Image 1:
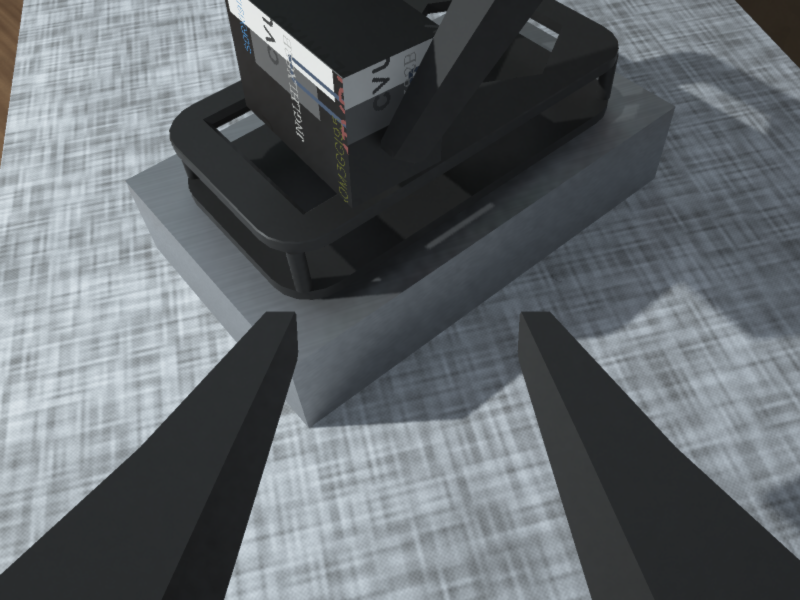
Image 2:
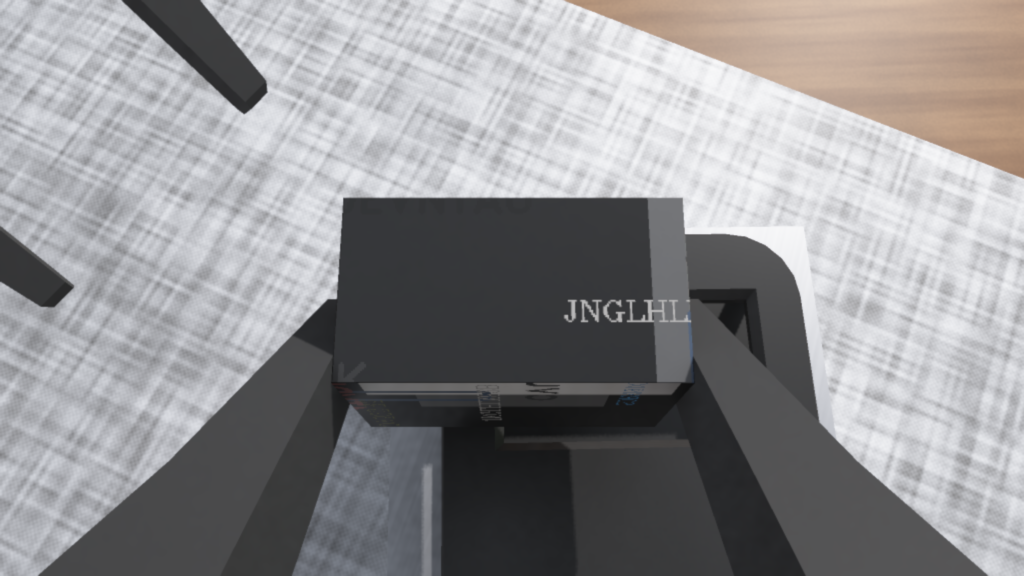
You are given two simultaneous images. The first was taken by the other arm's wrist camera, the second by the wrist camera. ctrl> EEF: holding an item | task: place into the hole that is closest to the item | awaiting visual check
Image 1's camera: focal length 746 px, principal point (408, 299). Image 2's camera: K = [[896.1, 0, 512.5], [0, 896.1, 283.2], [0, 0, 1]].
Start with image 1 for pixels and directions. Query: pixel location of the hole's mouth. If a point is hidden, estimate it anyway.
(296, 138)
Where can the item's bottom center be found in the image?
(340, 132)
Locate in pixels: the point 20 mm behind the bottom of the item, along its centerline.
(334, 67)
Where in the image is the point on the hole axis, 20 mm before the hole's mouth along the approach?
(283, 81)
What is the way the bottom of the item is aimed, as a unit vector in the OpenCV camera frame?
[0.00, 0.61, 0.79]
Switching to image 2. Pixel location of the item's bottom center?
(513, 350)
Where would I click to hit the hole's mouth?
(630, 366)
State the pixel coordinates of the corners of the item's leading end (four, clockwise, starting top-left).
(379, 278), (646, 278), (654, 427), (371, 427)
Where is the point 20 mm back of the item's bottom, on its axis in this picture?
(513, 320)
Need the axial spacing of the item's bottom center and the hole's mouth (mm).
16.1 mm
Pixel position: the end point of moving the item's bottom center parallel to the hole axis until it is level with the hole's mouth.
(510, 374)
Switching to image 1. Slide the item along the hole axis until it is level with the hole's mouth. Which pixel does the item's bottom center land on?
(347, 178)
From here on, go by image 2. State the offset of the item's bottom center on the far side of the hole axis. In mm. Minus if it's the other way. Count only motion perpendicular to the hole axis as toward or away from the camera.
-9.2
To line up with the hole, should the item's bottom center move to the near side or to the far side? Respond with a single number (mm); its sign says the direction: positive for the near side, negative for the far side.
-9.2
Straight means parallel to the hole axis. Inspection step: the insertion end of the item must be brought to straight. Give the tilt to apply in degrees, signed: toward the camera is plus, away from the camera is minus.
2.9°
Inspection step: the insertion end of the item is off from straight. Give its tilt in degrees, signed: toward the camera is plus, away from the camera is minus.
-2.9°
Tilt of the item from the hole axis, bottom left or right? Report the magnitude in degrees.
right, 0.6°
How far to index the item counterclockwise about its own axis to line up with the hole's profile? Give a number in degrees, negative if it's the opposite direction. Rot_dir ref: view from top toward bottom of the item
1.4
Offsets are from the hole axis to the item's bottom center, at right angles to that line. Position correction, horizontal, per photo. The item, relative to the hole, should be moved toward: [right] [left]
Right
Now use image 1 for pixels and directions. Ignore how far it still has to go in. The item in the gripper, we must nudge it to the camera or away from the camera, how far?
Away from the camera, 20.2 mm.
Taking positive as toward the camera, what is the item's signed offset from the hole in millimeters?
+20.2 mm
